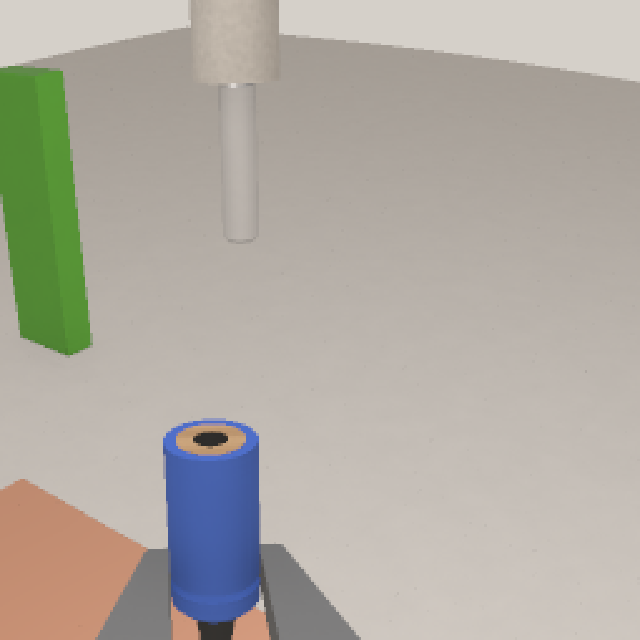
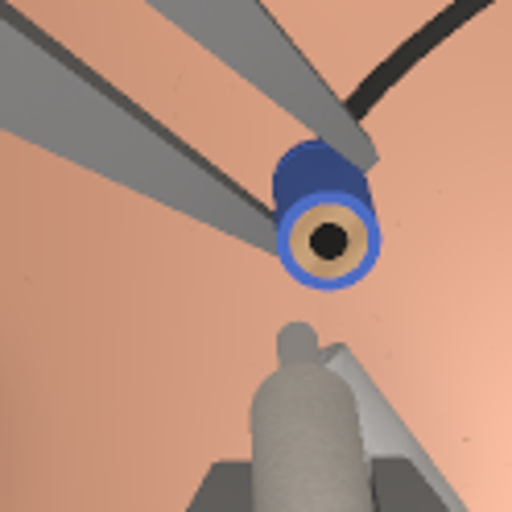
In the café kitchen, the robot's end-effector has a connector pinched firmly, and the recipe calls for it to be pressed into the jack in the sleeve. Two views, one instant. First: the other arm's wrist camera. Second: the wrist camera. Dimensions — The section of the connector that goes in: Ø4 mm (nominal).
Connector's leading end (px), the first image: (241, 240)
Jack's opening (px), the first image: (210, 439)
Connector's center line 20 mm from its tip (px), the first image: (235, 60)
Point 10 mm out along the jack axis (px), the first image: (208, 362)
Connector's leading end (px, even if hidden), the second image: (297, 337)
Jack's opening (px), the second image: (328, 241)
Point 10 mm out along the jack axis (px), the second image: (333, 270)
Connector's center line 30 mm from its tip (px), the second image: (309, 471)
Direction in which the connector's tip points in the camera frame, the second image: [-0.03, -0.29, 0.96]
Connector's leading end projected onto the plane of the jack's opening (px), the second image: (289, 255)
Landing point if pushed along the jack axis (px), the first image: (245, 445)
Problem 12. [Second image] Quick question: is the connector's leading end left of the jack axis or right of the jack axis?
Left
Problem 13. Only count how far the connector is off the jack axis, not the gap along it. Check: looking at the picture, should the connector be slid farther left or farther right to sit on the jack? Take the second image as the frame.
Farther right
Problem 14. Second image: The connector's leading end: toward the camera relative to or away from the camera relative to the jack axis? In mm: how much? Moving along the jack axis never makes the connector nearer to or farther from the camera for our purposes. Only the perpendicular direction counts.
Away, 1 mm
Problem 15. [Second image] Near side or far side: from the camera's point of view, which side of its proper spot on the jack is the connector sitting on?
Far side
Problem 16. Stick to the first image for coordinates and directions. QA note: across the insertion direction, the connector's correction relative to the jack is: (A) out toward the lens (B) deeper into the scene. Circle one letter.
B
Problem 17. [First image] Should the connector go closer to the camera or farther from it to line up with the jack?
Farther
